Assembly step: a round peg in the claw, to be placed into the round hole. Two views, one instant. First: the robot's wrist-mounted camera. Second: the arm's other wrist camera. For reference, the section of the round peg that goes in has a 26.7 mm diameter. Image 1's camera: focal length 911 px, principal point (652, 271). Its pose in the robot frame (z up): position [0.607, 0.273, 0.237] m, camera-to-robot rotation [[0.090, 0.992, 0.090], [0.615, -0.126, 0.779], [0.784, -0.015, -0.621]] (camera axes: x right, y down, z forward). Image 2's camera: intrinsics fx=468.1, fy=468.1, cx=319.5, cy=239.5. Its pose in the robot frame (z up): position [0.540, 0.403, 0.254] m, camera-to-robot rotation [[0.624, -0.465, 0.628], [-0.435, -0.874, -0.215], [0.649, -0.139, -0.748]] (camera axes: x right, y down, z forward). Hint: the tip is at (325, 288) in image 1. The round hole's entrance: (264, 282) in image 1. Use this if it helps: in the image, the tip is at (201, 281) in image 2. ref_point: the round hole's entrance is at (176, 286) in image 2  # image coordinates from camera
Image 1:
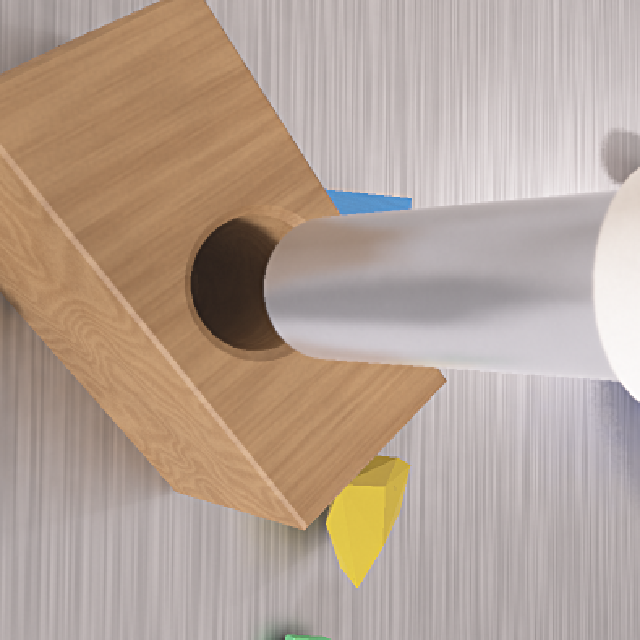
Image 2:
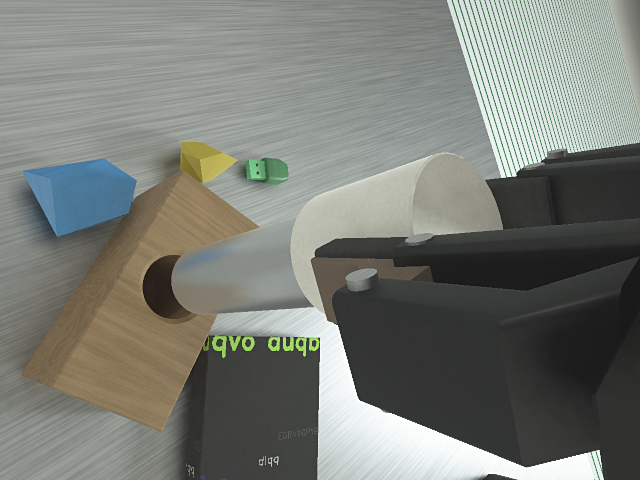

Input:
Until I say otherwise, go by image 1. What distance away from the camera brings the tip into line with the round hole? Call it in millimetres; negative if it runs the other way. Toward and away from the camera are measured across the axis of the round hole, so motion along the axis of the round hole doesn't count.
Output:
0
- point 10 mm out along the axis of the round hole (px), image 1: (291, 282)
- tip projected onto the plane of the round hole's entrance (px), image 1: (265, 288)
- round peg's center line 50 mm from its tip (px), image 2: (272, 267)
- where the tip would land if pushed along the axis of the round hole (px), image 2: (178, 284)
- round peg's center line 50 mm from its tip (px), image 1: (509, 286)
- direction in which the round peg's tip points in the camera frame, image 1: [-0.79, 0.02, 0.61]

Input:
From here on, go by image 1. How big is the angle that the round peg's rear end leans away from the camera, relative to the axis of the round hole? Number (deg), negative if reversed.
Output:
+1
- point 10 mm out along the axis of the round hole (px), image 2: (186, 284)
